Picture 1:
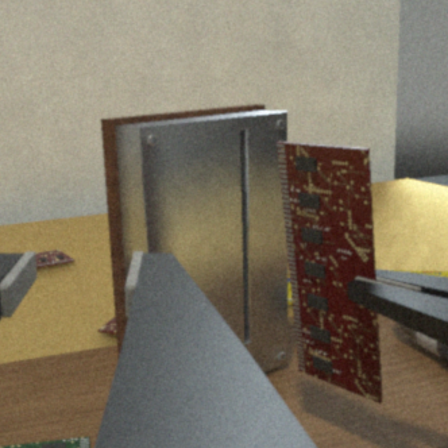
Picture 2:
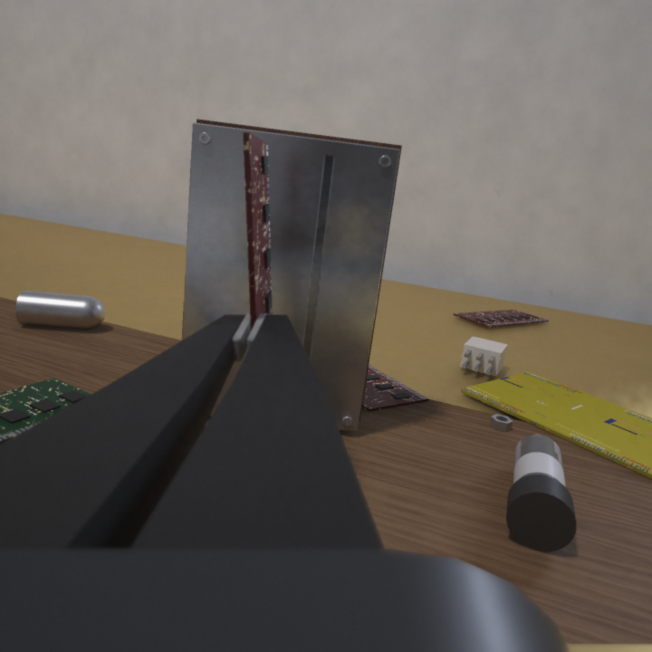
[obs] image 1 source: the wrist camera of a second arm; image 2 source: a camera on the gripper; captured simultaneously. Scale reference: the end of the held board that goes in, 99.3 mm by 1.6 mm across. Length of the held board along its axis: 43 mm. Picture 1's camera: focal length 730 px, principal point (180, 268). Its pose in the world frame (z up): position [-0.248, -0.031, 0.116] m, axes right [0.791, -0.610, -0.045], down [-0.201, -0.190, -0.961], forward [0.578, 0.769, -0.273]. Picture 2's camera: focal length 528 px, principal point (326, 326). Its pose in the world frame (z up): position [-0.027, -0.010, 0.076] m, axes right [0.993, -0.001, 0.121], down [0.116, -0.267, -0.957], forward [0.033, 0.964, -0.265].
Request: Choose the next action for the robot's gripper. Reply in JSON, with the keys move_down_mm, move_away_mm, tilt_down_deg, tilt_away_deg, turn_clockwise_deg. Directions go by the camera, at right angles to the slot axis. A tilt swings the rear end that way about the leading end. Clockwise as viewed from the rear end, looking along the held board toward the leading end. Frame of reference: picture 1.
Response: {"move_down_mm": -4.8, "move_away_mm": 14.5, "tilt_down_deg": 0, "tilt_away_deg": 0, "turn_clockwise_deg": 7}
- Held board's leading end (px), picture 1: (289, 262)
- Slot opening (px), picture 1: (245, 240)
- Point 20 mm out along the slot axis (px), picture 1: (276, 247)
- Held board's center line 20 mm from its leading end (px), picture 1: (327, 271)
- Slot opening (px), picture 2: (315, 278)
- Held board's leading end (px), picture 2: (269, 293)
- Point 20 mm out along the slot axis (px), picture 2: (314, 287)
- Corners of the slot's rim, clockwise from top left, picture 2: (325, 157), (333, 159), (306, 385), (299, 384)
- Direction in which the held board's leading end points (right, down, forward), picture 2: [0.00, -0.27, 0.96]
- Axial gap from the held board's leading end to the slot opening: 43 mm
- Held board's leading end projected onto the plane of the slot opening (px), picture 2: (279, 272)
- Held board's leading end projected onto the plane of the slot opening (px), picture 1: (220, 244)
